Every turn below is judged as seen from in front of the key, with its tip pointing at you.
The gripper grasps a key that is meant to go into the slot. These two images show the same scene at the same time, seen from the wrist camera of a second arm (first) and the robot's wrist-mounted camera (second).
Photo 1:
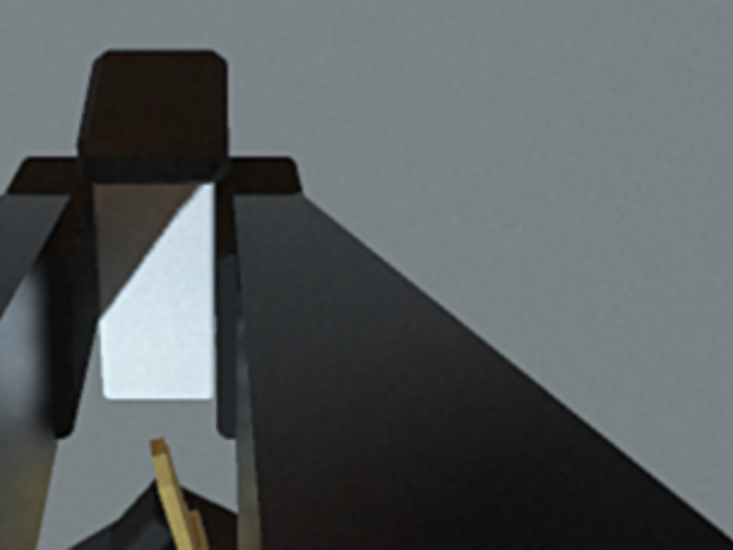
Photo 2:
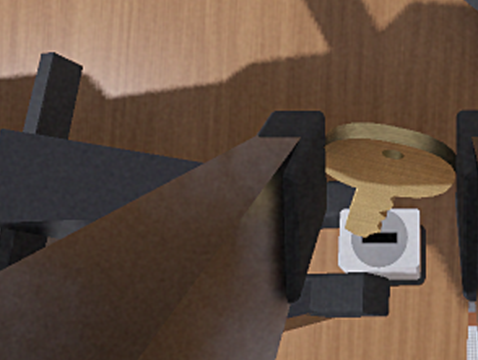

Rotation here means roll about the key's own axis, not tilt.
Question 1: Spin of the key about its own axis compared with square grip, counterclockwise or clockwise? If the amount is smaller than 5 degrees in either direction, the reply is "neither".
Counterclockwise

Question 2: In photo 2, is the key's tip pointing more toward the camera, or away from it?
Away
